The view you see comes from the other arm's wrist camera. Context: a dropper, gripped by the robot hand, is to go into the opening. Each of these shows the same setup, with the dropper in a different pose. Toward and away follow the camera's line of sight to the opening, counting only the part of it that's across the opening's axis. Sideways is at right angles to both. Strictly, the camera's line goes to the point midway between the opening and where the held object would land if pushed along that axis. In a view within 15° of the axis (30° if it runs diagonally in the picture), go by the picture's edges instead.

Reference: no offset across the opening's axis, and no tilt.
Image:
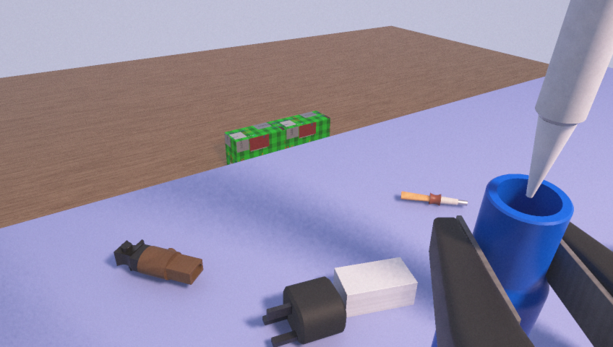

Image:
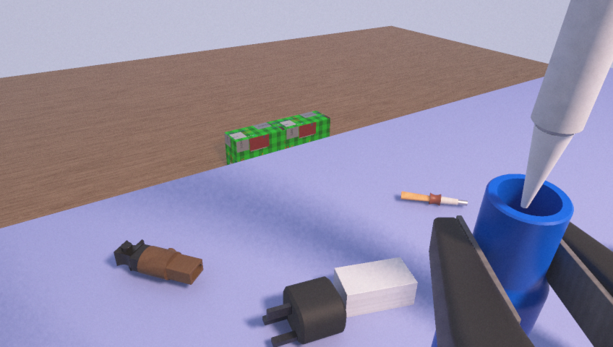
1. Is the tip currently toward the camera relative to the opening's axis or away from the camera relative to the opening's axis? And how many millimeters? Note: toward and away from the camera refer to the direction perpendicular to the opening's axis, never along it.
Toward, 4 mm
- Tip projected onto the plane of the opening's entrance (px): (523, 206)
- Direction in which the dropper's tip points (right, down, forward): [-0.01, 0.81, 0.59]
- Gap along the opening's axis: 0 mm

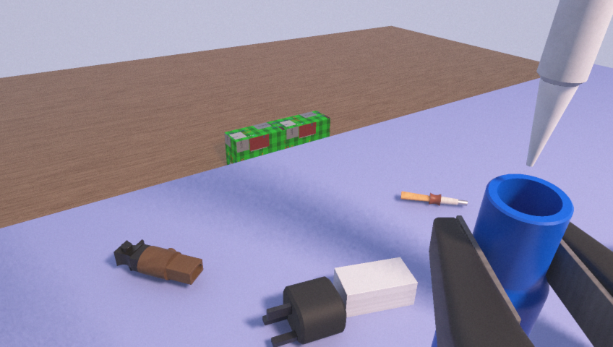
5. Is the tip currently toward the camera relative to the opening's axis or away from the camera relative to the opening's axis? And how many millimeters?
Away, 3 mm
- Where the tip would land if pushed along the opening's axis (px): (522, 184)
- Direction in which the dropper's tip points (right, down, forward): [-0.05, 0.85, 0.52]
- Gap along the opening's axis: 5 mm

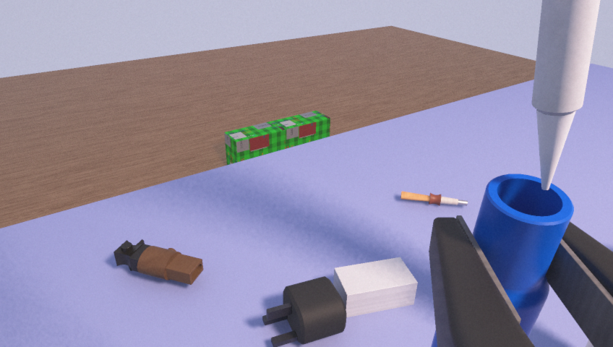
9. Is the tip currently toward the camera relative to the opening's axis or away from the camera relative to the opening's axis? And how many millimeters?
Away, 4 mm
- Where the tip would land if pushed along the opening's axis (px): (544, 189)
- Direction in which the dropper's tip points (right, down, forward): [0.16, 0.85, 0.50]
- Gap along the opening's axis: 0 mm

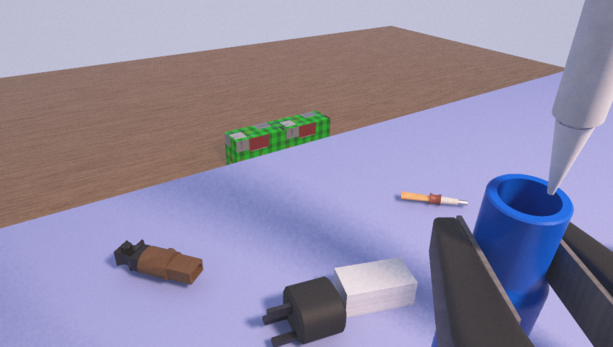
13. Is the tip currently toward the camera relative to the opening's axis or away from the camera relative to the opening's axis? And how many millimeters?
Away, 3 mm
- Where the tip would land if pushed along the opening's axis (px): (550, 193)
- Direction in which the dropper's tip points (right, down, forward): [0.10, 0.76, 0.64]
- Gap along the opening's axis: 0 mm
